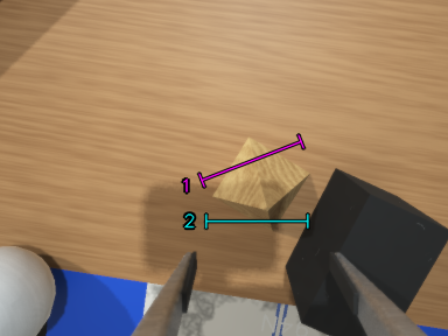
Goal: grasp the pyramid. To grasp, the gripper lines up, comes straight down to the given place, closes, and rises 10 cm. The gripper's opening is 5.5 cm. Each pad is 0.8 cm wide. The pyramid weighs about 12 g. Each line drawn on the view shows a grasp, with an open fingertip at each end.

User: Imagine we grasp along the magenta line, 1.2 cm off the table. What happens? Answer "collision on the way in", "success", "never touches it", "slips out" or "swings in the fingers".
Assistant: slips out
